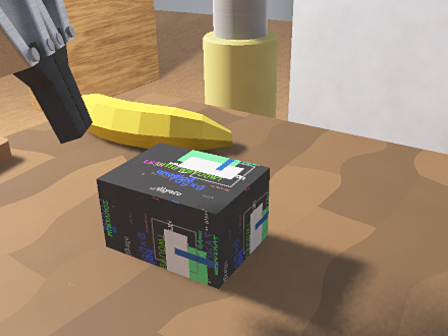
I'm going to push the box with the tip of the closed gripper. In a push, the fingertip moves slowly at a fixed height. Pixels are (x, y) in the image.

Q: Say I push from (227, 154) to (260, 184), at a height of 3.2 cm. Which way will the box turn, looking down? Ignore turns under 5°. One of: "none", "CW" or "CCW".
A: CW
